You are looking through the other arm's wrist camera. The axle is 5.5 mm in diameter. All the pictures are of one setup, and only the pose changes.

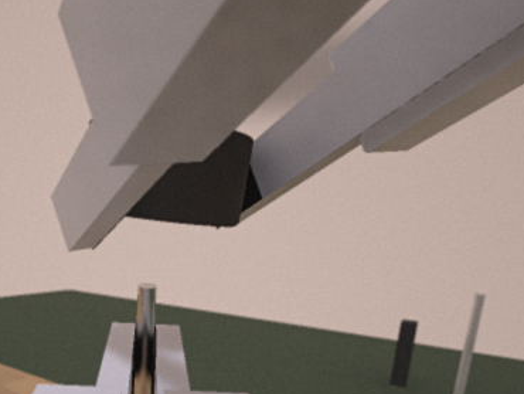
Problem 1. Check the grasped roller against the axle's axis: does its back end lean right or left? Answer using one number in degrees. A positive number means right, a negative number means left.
4
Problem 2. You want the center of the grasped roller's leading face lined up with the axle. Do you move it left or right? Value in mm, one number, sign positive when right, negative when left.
-2.9
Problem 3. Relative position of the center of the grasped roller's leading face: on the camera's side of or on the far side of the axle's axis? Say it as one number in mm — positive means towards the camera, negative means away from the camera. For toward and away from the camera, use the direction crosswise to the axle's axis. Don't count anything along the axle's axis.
-5.2
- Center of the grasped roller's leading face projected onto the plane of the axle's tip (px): [157, 281]

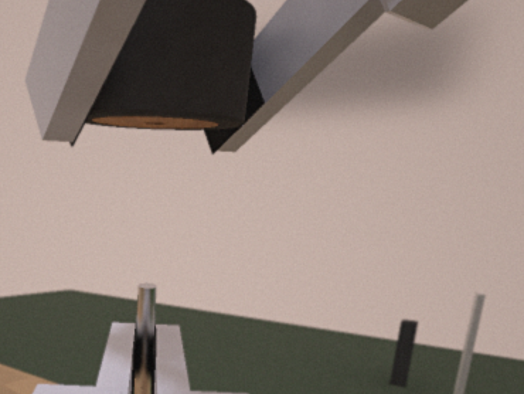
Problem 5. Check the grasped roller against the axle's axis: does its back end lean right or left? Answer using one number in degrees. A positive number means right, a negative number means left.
0
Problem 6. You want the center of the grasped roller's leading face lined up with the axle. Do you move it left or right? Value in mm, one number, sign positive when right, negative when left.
-0.2
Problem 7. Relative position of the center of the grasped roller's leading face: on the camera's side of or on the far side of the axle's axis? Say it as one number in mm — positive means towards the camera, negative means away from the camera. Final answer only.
0.1
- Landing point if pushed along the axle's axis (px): [148, 285]

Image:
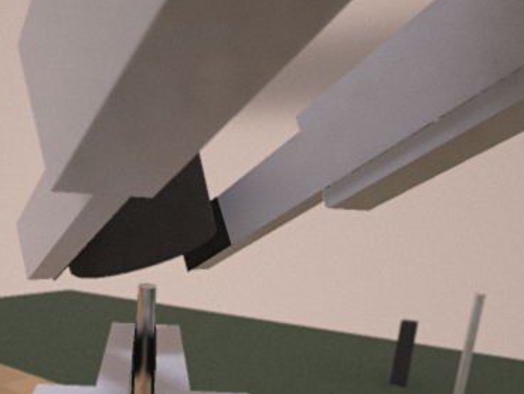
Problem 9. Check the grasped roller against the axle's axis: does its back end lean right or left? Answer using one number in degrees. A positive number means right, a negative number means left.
-18
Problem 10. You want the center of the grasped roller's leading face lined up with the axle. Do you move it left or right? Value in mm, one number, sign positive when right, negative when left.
1.8
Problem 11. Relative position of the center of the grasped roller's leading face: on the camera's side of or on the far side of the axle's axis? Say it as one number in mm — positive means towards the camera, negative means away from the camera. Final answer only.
-4.1
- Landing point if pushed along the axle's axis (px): [141, 281]

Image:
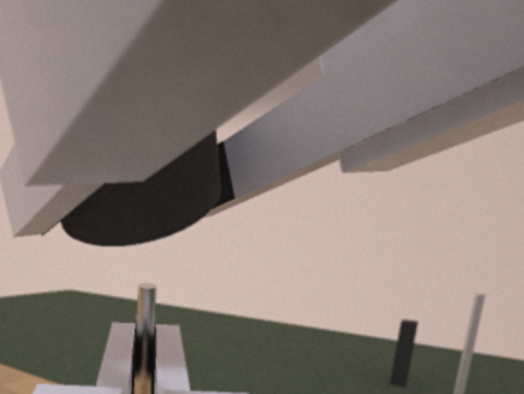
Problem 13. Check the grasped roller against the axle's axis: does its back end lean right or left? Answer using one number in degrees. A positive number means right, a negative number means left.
-13
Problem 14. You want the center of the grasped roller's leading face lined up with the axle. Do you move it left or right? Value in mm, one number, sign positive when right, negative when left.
3.1
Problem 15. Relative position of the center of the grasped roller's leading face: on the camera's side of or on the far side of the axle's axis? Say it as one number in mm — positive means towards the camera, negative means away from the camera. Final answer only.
-0.9
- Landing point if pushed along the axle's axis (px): [136, 284]

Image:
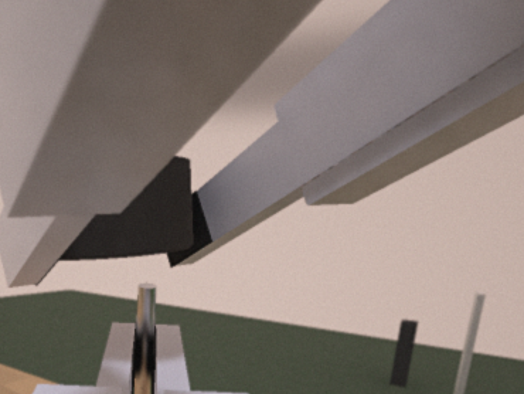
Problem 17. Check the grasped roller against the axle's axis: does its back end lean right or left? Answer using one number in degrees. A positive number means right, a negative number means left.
-6
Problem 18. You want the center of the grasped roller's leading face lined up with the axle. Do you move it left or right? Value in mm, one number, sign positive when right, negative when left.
9.7
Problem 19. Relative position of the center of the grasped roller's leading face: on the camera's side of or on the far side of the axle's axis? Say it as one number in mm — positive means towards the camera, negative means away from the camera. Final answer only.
1.1
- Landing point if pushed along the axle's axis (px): [114, 285]

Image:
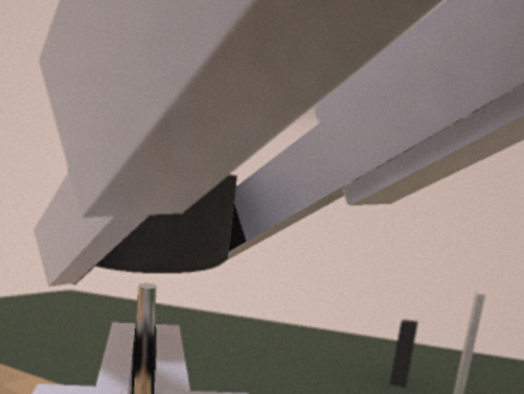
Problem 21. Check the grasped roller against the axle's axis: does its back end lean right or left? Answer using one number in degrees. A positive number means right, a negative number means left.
0
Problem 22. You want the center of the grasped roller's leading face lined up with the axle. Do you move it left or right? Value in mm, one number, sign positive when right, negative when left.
0.0
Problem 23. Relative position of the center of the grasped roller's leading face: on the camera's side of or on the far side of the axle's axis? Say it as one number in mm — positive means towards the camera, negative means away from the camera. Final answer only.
0.0
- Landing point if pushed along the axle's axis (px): [147, 285]

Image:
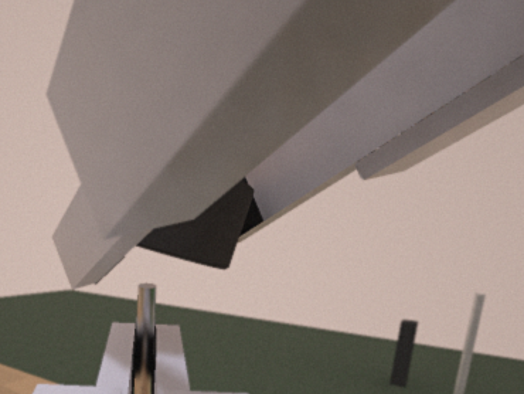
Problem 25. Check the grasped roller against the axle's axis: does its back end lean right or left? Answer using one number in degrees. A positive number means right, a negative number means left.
14
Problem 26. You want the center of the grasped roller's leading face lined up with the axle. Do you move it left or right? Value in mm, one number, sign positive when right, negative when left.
-1.6
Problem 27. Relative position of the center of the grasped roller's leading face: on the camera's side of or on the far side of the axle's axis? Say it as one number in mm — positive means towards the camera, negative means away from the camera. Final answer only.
-3.3
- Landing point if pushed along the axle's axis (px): [153, 282]

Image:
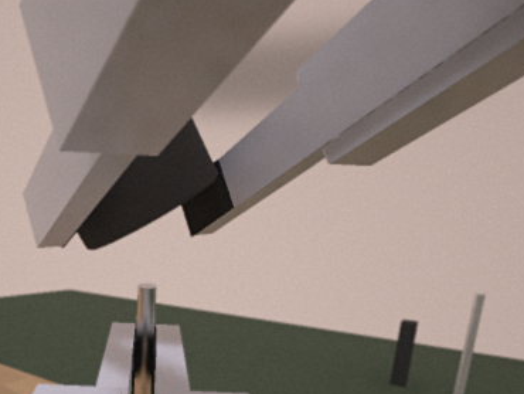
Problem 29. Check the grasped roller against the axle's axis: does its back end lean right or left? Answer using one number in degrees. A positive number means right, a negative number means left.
-31
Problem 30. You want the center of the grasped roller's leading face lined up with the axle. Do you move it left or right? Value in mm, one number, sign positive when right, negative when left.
-0.2
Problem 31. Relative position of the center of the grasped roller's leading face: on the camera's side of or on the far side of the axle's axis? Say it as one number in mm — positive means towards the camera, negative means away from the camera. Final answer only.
-10.4
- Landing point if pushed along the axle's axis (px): [148, 276]
